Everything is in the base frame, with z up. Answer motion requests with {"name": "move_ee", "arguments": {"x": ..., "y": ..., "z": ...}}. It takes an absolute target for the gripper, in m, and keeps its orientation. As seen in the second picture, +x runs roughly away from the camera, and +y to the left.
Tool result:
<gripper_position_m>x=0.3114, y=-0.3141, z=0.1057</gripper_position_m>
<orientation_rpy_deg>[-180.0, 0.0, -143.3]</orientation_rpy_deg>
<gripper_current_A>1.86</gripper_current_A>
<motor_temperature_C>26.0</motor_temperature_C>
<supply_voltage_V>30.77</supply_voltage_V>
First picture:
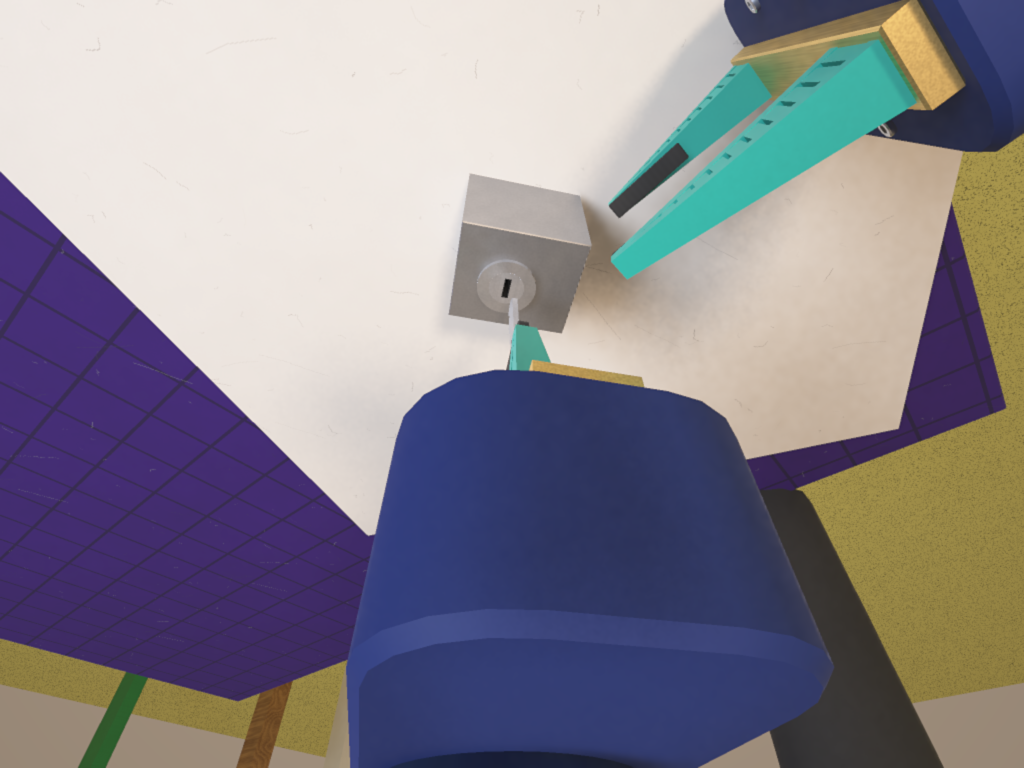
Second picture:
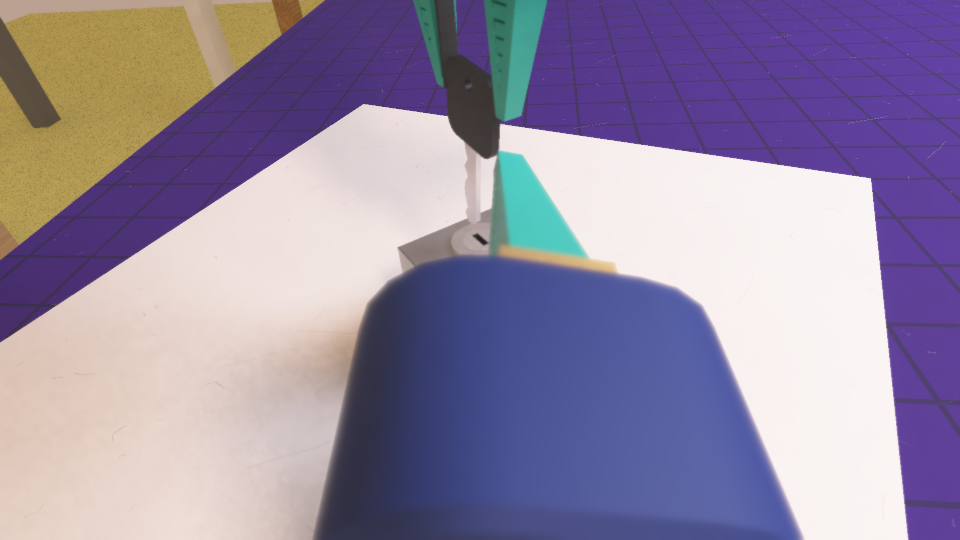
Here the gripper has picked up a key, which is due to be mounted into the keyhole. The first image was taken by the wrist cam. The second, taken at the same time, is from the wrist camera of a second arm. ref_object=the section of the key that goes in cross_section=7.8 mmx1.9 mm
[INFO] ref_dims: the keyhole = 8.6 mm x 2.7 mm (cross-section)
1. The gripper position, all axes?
x=0.3114, y=-0.3141, z=0.1057
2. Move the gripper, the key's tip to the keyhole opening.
{"name": "move_ee", "arguments": {"x": 0.3125, "y": -0.3165, "z": 0.0966}}
